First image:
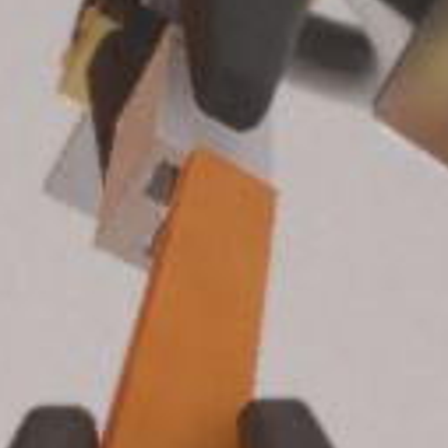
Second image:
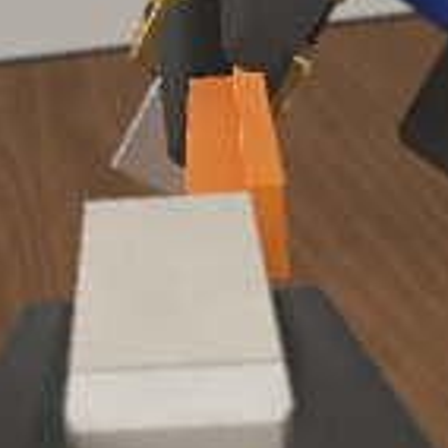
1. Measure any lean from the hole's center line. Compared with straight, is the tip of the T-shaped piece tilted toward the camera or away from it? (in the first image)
The tip is tilted 4° away from the camera.

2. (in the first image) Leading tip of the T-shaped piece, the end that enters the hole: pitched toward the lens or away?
Away

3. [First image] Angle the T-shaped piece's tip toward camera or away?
toward

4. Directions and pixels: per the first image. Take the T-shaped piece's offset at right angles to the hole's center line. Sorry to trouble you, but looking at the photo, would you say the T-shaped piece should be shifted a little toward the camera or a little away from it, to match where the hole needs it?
away

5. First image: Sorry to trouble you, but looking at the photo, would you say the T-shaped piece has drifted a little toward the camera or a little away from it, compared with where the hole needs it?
toward

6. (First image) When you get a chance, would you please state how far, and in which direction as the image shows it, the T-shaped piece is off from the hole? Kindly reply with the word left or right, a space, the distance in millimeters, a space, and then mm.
right 3.8 mm

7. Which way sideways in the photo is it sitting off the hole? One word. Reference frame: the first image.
right

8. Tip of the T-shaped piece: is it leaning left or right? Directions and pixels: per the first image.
Right.
